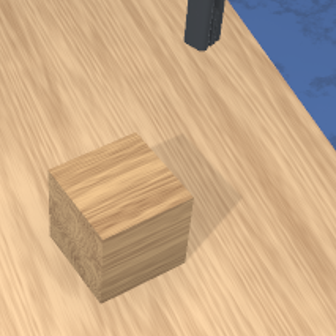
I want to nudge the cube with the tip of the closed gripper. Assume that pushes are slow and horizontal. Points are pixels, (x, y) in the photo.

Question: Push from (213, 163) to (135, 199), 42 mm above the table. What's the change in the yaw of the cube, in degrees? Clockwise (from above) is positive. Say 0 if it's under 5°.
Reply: 0
